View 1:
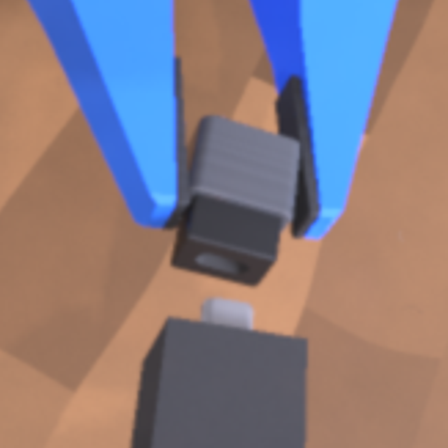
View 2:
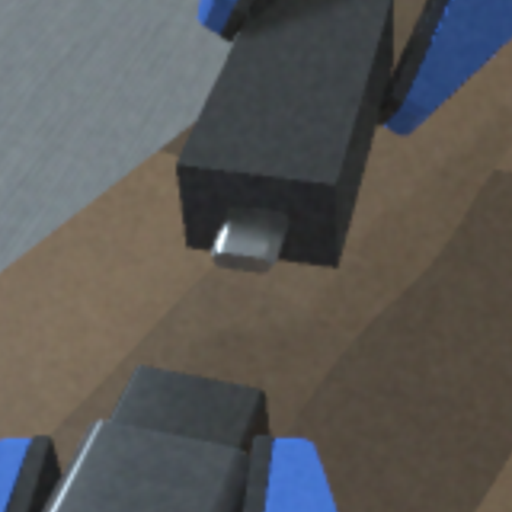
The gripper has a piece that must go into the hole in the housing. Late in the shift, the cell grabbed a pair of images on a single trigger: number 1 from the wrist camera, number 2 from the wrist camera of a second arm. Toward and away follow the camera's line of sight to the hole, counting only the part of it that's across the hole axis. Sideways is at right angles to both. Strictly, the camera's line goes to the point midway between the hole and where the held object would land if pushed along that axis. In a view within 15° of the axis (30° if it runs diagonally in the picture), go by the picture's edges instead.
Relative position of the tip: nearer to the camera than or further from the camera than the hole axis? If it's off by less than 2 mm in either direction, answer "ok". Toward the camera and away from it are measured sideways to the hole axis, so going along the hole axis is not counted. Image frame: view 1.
Nearer
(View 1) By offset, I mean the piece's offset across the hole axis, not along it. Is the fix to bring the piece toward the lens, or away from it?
Away from the lens, 9.5 mm.
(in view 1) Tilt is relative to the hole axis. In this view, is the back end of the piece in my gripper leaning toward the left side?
No
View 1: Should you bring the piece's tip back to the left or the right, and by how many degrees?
The right, 4°
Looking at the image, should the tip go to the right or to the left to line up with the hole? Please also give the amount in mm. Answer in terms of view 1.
Left, 1.7 mm
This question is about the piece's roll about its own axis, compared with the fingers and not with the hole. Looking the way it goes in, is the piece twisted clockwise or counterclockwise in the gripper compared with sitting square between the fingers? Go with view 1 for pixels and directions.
It's twisted clockwise in the gripper.
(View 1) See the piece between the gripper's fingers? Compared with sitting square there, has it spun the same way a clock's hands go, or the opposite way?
It has spun the same way as a clock's hands, by 26°.
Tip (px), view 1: (227, 304)
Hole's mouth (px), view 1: (222, 264)
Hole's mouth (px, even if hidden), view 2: (205, 405)
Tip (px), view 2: (241, 262)
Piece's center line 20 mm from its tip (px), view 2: (284, 145)
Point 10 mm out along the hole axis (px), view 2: (236, 333)
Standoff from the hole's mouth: 12.2 mm
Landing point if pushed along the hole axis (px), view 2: (201, 347)
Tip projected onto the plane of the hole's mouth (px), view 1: (239, 233)
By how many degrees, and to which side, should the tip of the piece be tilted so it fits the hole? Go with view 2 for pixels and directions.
4° to the left
